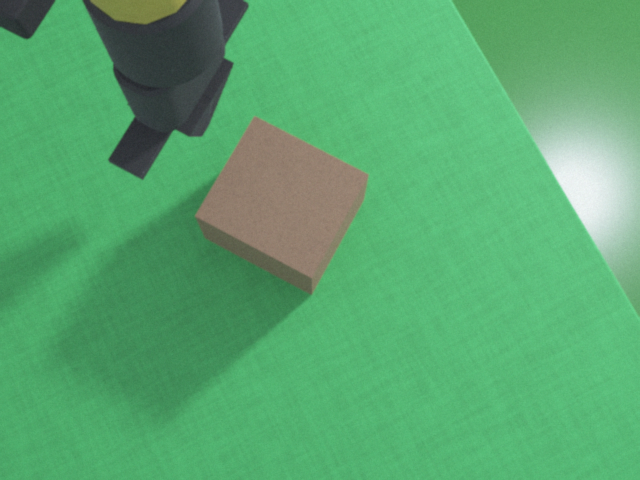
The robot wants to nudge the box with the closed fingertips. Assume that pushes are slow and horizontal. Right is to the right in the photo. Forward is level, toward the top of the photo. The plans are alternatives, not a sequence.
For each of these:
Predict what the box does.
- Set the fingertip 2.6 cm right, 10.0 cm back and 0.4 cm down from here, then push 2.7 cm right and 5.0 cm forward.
It slides along with almost no turn.
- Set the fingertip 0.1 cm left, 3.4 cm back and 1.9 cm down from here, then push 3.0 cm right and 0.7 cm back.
It slides along with almost no turn.
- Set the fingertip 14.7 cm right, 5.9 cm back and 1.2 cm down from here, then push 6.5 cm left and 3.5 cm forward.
It slides, and turns counterclockwise by about 25° (seen from above).
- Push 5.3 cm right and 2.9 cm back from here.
It slides, and turns clockwise by about 15° (seen from above).
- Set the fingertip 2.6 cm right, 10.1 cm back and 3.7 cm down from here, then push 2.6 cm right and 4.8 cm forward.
It slides along with almost no turn.
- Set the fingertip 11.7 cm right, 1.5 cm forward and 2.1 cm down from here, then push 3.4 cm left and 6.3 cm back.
It slides, and turns clockwise by about 20° (seen from above).
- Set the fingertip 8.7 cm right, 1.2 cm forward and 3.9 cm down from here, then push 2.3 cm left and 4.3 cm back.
It slides along with almost no turn.
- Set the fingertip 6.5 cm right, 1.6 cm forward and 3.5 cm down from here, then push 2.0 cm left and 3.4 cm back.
It slides, and turns counterclockwise by about 10° (seen from above).
